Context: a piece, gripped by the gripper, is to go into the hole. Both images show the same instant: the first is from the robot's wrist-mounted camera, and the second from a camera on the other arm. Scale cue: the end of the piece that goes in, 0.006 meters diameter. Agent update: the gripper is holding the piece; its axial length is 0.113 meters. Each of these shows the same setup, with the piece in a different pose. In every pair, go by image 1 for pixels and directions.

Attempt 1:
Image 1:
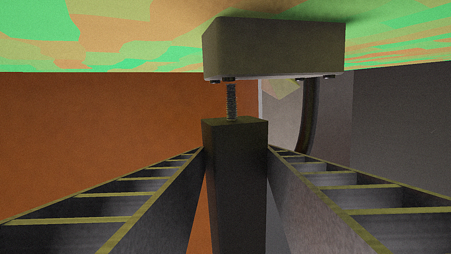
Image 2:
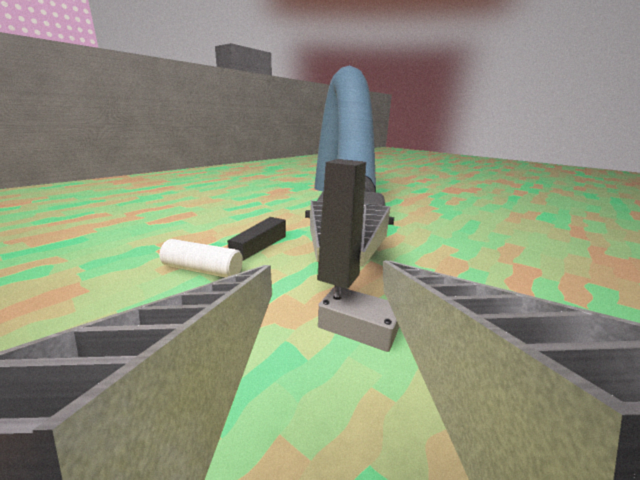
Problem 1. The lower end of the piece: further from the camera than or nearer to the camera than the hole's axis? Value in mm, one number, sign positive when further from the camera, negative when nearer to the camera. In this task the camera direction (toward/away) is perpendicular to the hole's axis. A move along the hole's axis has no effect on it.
0.0
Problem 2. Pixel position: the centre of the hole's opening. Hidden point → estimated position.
(230, 78)

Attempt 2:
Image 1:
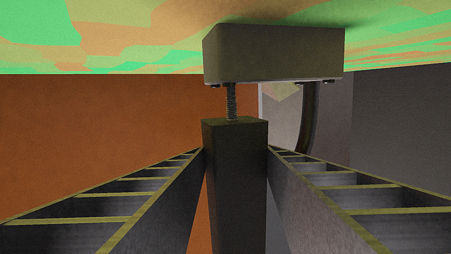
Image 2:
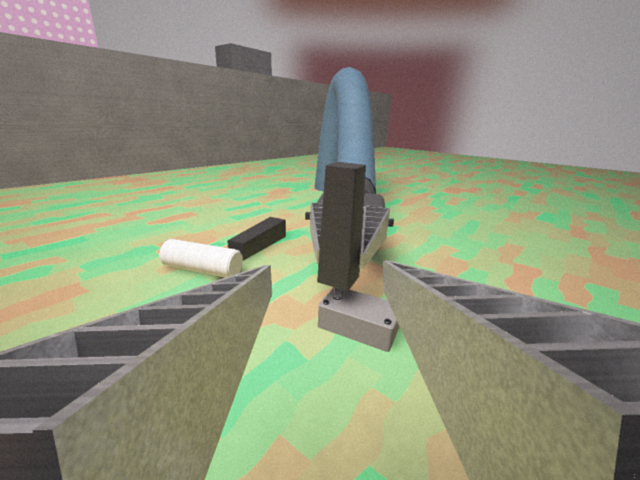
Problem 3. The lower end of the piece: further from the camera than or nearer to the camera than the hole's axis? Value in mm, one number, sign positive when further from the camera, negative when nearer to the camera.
-0.5
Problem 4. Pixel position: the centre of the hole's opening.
(230, 83)
